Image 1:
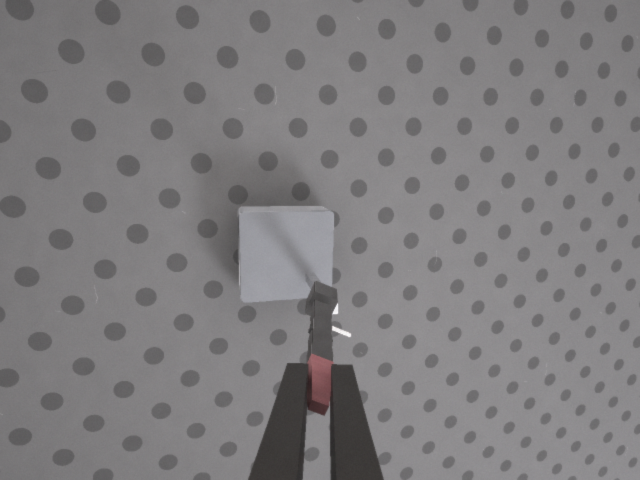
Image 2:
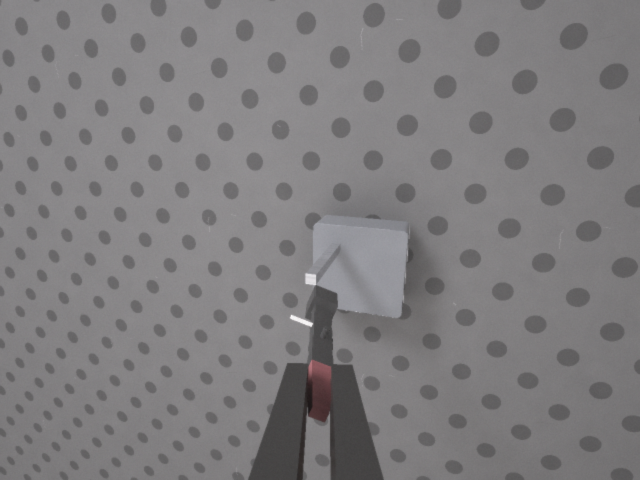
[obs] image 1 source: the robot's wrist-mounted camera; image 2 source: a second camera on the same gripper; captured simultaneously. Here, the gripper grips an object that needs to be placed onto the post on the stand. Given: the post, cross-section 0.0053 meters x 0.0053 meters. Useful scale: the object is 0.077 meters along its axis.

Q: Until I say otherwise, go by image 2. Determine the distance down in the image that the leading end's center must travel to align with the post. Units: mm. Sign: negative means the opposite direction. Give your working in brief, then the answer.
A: Leading end at (321, 299), post at (310, 279)
Gap along the axis ≈ 2.1 mm
Pushed straight on, it lands at (323, 297)
Its miss has a component of 16.7 px down in the image
Scale that way ≈ 1.91 px/mm
Offset = 16.7 / 1.91 = 8.7 mm
Answer: -8.7

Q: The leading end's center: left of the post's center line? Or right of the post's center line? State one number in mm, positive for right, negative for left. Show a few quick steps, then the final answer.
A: Leading end at (321, 299), post at (310, 279)
Gap along the axis ≈ 2.1 mm
Pushed straight on, it lands at (323, 297)
Its miss has a component of 12.3 px right
Scale that way ≈ 1.99 px/mm
Offset = 12.3 / 1.99 = 6.2 mm
Answer: 6.2

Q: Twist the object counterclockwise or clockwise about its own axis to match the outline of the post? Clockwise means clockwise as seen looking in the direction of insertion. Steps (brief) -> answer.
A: Across its leading end, its midline runs from (310, 294) to (333, 303)
Matched to the post, that would run from (309, 298) to (334, 299)
So it's rolled about 21° clockwise
Answer: Counterclockwise

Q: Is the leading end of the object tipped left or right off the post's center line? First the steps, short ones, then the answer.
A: Leading end at (321, 299)
50 mm back along its center line: (320, 358)
If it were straight, that would be at (283, 360)
The difference has a component of 35.9 px right
At about 2.76 px/mm, that's 35.9 / 2.76 = 13.0 mm
Its rear end leans asin(13.0 / 50) = 15° that way, so its leading end points left
Answer: Left

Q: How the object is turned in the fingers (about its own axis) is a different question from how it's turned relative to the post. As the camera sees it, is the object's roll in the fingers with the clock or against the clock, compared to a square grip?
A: with the clock

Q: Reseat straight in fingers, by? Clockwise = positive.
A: -21°

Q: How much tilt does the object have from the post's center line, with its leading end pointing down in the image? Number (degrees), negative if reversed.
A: 2

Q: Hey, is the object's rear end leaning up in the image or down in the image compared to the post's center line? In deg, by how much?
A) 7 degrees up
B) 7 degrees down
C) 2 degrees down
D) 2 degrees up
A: D
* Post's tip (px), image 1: (332, 309)
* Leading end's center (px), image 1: (321, 295)
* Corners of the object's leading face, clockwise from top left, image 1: (315, 279), (337, 289), (328, 309), (305, 300)
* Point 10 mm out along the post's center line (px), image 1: (338, 317)
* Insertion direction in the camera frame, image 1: [-0.25, -0.19, 0.95]
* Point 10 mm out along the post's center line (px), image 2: (304, 287)
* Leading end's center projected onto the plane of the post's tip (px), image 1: (320, 293)
